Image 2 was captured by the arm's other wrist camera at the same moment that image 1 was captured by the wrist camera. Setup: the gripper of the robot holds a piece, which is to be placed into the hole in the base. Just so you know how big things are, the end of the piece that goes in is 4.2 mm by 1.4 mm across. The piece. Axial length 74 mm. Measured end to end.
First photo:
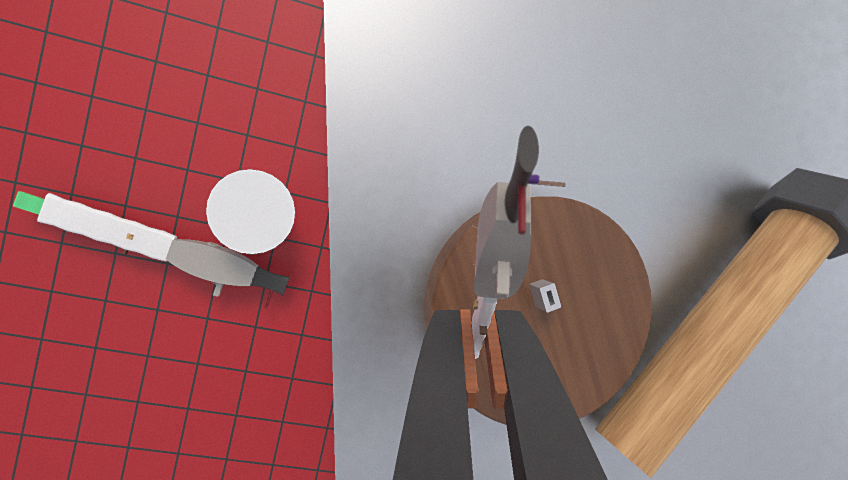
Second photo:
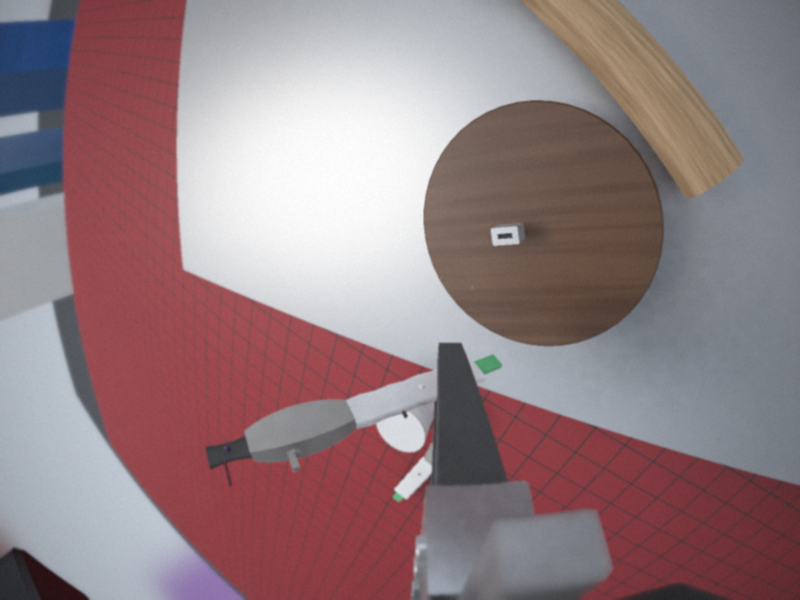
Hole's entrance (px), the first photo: [550, 297]
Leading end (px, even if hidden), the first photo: [472, 349]
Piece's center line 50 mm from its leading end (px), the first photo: [498, 256]
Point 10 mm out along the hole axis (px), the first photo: [567, 305]
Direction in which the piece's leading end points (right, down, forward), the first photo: [0.02, 0.49, 0.87]
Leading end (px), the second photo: [497, 360]
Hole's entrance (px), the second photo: [504, 236]
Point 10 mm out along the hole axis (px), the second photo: [494, 242]
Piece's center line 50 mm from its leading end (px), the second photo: [311, 427]
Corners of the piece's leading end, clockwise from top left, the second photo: [493, 353], [502, 364], [501, 368], [492, 357]
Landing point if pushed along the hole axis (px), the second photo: [513, 336]
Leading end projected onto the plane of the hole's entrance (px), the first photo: [455, 331]

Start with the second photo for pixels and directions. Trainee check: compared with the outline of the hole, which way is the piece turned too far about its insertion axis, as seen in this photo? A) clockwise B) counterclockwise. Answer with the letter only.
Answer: A

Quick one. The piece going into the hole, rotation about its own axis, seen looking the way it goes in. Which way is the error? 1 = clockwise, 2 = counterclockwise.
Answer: 1

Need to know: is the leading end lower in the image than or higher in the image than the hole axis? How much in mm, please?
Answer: Lower, 29 mm

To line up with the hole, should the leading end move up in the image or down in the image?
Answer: Up

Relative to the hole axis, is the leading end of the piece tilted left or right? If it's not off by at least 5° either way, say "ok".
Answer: Right

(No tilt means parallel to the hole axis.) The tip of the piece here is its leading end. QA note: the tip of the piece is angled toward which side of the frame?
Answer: Right

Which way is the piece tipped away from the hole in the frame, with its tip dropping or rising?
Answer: rising

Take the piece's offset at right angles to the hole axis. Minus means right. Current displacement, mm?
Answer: -5 mm

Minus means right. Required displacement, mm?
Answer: 5 mm
